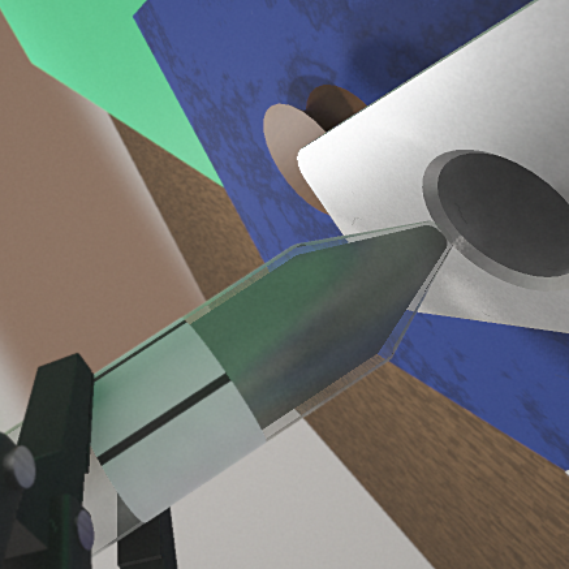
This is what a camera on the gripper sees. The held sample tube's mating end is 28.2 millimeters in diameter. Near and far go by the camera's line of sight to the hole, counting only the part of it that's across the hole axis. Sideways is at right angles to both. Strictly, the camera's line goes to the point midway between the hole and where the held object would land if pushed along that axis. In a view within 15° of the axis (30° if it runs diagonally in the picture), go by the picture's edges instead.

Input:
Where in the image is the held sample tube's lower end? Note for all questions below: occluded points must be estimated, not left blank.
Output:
(437, 235)
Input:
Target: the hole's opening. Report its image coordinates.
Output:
(494, 221)
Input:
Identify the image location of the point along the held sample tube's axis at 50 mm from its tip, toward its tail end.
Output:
(235, 367)
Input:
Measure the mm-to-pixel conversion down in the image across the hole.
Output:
5.6
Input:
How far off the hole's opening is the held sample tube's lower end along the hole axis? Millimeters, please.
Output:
8.7 mm
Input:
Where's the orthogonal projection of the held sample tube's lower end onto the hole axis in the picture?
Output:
(458, 244)
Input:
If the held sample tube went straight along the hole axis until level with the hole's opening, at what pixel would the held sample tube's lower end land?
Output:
(472, 212)
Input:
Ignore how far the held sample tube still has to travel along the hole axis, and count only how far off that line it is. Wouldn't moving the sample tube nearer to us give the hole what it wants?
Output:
Yes
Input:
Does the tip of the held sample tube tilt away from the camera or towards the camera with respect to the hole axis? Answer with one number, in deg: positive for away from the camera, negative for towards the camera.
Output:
+1.1
